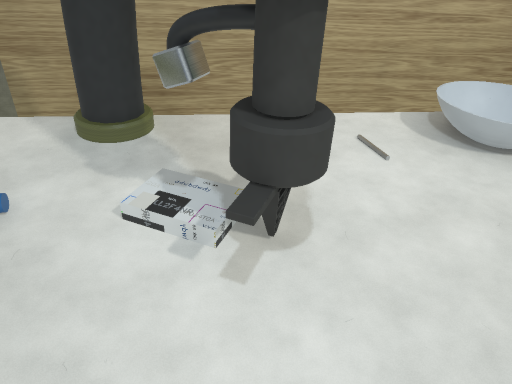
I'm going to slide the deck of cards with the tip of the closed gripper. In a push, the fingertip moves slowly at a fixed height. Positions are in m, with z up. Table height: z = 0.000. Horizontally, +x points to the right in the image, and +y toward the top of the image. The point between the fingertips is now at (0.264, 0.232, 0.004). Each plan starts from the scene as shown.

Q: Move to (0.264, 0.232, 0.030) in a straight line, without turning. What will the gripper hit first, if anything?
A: Nothing

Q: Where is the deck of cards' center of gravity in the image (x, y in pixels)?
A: (186, 204)

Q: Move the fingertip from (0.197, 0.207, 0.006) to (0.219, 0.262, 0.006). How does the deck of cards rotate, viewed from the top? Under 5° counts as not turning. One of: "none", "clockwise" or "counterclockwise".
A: counterclockwise

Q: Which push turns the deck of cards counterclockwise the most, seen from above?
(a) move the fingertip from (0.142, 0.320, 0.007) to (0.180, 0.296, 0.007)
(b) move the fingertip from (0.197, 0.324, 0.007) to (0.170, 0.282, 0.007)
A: (b)

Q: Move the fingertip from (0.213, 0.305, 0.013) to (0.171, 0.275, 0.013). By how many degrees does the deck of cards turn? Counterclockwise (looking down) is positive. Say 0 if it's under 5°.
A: 32

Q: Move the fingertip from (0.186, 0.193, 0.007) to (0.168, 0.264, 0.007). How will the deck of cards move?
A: It slides, and turns clockwise by about 30° (seen from above).

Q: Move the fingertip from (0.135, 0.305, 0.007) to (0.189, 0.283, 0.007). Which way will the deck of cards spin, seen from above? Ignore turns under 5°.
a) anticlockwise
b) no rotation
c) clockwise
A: c

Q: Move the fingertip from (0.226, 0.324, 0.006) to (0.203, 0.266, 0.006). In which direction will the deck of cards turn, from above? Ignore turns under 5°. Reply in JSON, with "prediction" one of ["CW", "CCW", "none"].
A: {"prediction": "CW"}

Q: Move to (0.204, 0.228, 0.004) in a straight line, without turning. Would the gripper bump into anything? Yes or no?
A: Yes
